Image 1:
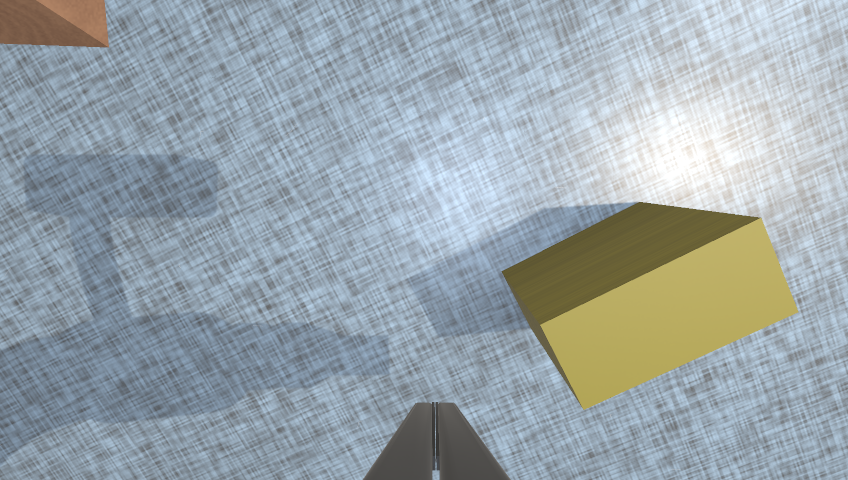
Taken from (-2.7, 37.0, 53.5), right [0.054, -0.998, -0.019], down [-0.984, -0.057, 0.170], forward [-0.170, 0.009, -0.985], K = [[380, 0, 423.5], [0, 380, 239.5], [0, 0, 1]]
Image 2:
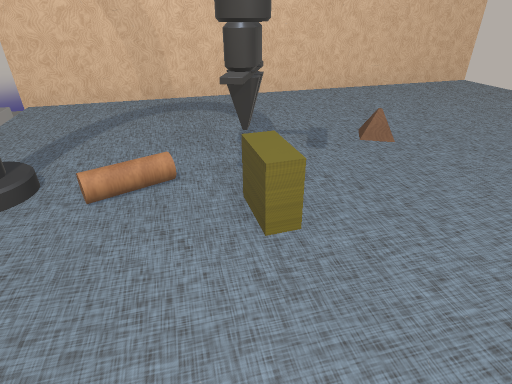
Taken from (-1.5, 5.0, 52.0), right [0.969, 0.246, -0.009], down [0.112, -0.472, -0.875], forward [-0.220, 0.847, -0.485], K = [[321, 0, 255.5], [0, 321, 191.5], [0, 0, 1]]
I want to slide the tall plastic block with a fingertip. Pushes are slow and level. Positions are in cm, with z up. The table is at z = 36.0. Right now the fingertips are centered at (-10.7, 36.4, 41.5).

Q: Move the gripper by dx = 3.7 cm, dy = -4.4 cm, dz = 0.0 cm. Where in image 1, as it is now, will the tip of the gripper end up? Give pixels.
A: (576, 313)

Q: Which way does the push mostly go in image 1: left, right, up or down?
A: right

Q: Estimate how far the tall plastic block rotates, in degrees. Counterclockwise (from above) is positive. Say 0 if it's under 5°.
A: -10
